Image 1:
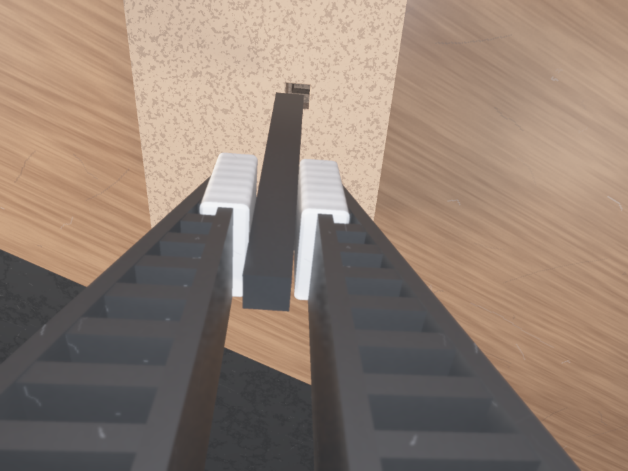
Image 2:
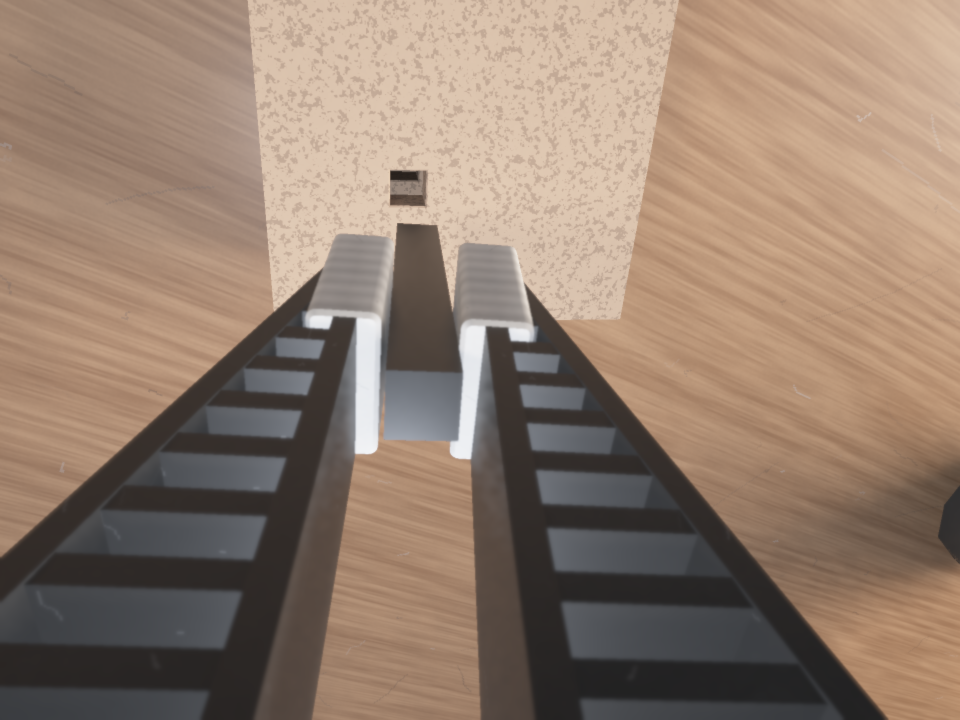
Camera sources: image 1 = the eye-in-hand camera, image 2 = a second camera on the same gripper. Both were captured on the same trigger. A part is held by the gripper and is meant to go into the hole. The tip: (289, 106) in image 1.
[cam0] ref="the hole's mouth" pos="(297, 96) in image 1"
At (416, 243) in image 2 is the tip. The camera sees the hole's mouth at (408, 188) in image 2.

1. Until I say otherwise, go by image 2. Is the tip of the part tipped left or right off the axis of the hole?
Right
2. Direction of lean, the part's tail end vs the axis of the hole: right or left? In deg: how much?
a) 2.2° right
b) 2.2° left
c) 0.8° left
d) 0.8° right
b
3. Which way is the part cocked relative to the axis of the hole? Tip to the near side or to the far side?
Far side
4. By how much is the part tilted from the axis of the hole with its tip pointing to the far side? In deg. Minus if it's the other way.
+8.9
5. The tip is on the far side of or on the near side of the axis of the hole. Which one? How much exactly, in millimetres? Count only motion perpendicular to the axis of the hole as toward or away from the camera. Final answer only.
Far side, 3 mm
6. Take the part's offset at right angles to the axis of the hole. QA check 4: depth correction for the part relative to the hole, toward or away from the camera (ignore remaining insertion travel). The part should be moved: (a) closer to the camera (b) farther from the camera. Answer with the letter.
a
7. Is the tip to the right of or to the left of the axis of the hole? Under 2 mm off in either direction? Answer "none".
none
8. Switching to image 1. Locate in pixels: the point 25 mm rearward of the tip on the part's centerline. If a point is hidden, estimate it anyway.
(283, 153)
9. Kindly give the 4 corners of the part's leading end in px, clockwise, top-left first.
(275, 92), (303, 94), (301, 120), (274, 118)
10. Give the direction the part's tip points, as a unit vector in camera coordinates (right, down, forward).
[0.01, -0.63, 0.78]
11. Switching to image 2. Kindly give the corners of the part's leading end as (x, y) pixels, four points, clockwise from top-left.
(396, 222), (437, 225), (435, 264), (395, 262)
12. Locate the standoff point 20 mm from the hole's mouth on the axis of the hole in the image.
(415, 221)
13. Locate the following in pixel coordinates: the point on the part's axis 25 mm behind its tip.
(417, 282)
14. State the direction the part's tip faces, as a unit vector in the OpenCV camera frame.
[-0.09, -0.38, 0.92]
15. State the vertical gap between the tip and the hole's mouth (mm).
23 mm
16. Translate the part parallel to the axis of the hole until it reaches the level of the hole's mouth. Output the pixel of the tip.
(407, 202)
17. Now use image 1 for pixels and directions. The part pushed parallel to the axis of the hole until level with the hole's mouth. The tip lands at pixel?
(298, 86)
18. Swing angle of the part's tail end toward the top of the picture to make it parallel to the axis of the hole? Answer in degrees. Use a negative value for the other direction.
+8.4
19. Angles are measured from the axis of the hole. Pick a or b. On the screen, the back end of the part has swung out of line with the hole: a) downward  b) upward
a
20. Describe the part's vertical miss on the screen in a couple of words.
Too far up
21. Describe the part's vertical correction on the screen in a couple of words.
Move it down
